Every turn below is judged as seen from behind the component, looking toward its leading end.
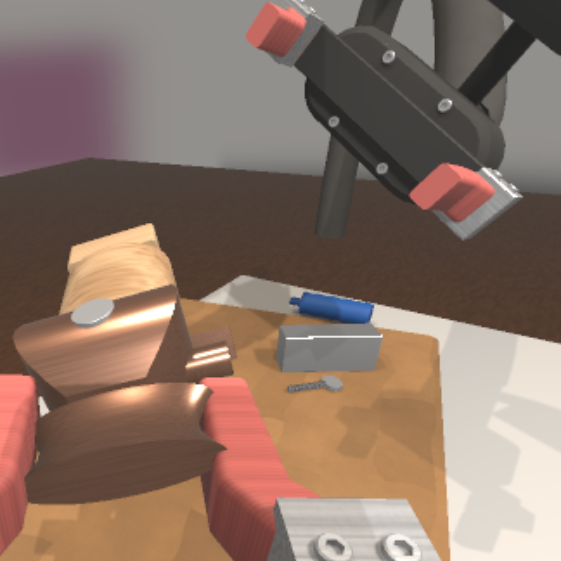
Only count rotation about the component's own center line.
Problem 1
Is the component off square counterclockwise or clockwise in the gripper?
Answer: counterclockwise
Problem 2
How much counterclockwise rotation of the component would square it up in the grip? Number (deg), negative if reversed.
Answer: -18
